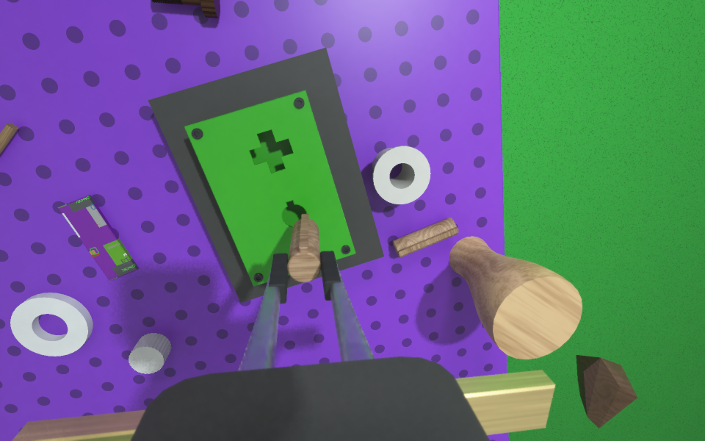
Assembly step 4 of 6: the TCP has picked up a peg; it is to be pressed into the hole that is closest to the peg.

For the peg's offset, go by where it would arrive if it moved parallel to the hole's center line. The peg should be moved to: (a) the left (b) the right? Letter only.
a

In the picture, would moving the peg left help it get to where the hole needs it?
Yes

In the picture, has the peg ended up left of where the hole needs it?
No

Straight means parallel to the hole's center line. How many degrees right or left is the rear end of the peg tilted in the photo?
1.8° left.

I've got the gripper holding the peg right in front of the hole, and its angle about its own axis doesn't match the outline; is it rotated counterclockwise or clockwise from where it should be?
It's rotated 16.3° clockwise from where it should be.

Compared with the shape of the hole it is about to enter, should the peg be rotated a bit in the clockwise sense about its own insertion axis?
No

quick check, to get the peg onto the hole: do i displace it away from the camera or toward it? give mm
toward the camera, 1.3 mm
